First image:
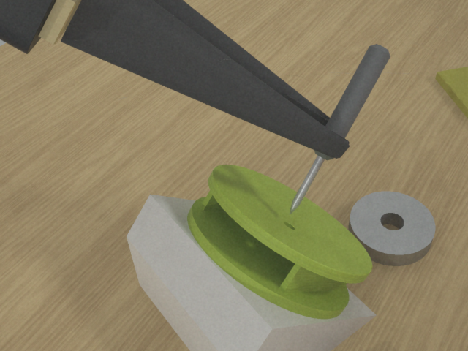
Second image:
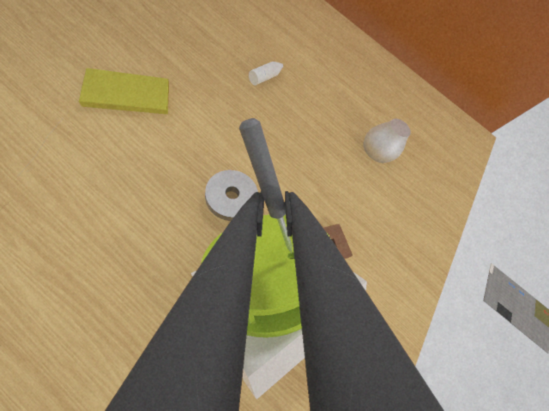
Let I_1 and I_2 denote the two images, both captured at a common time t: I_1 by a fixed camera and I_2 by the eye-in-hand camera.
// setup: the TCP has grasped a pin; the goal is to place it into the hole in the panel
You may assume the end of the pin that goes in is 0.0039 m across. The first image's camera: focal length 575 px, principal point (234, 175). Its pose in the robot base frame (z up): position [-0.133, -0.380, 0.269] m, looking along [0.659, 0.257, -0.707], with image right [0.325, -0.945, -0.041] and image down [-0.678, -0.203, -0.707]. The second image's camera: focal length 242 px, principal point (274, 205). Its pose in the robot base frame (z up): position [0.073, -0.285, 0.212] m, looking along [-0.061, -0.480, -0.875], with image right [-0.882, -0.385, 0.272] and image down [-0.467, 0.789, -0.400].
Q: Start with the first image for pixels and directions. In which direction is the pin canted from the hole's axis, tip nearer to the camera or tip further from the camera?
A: Nearer
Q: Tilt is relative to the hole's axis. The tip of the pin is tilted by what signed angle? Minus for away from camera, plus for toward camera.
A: +7°
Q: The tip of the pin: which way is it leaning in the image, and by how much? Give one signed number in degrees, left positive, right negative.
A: -4°
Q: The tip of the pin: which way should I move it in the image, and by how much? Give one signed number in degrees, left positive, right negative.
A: 4°
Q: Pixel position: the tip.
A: (289, 214)
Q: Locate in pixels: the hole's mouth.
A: (289, 225)
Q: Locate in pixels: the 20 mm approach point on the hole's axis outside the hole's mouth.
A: (312, 190)
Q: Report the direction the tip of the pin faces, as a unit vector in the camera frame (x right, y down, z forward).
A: [-0.46, 0.87, 0.14]
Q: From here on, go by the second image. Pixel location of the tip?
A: (291, 253)
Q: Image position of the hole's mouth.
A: (291, 255)
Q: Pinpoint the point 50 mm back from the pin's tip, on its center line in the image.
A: (269, 186)
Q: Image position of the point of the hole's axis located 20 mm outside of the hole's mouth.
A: (288, 231)
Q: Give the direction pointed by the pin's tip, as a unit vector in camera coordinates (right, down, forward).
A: [0.27, 0.82, 0.51]
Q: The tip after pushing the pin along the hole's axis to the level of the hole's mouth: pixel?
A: (292, 258)
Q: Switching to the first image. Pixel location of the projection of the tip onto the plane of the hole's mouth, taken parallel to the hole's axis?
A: (284, 222)
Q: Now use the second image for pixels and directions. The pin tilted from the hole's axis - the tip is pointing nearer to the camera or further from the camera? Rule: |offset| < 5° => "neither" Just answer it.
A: neither
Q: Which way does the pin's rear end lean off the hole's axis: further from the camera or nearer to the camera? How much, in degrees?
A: 0°
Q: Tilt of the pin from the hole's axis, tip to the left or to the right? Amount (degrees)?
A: Right, 8°
